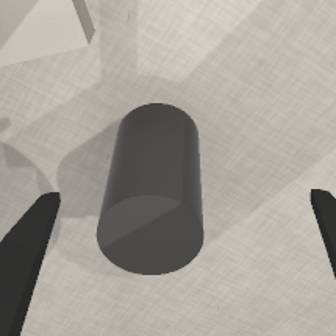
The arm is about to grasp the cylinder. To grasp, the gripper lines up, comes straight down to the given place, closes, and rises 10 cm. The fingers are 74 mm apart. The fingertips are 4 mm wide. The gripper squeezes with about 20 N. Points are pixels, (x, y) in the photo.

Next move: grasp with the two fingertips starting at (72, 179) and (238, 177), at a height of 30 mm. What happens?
It's held firmly, and lifts cleanly.
